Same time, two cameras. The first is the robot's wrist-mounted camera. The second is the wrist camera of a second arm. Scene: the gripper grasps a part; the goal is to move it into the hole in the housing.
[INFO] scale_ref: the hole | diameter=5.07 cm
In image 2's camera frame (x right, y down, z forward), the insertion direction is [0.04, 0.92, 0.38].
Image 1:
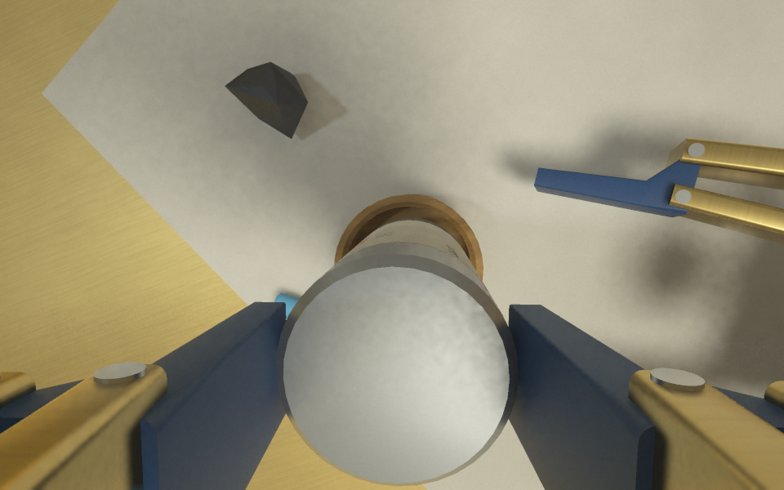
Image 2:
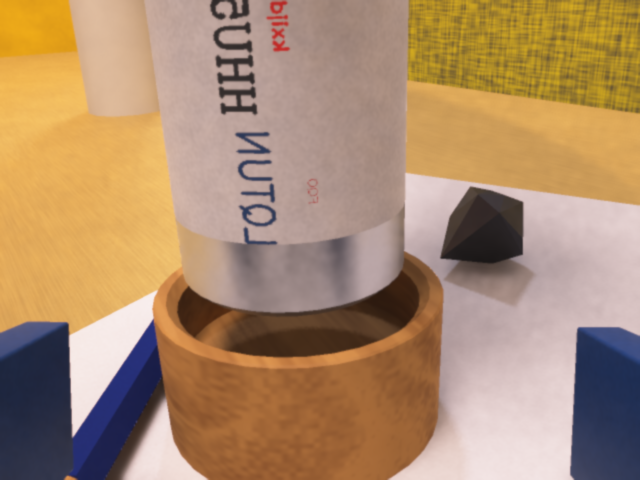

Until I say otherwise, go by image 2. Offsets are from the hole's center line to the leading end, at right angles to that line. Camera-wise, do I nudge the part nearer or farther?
farther
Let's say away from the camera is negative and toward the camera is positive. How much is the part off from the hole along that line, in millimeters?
+1.6 mm
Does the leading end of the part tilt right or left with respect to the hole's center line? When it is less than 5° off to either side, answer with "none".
none
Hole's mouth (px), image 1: (407, 270)
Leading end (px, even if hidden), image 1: (410, 274)
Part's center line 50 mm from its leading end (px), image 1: (405, 308)
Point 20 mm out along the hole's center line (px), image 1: (405, 279)
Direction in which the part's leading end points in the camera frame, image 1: [0.07, -0.13, 0.99]
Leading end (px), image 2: (294, 267)
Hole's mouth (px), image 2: (298, 285)
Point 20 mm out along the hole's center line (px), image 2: (293, 195)
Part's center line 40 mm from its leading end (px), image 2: (281, 65)
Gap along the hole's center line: 5.1 mm
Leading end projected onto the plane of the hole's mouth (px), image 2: (295, 289)
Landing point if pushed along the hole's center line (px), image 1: (411, 272)
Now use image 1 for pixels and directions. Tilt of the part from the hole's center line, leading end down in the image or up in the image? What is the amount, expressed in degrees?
0°
